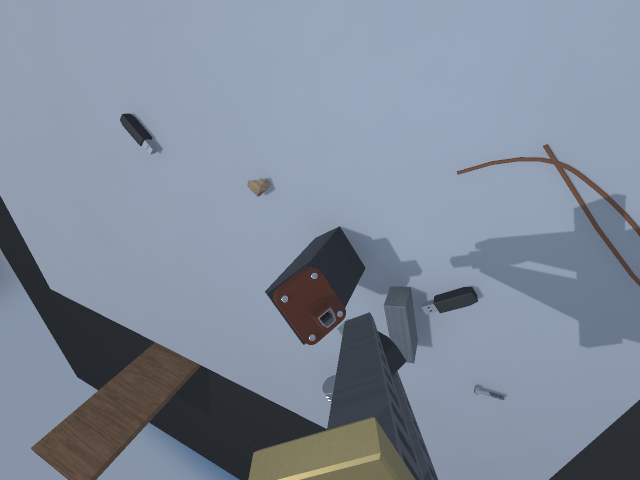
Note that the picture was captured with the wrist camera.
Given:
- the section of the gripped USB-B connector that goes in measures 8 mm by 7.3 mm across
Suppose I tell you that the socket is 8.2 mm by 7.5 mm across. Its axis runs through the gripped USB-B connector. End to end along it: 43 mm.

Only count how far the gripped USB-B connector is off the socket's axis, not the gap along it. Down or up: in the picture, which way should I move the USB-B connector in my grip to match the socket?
down
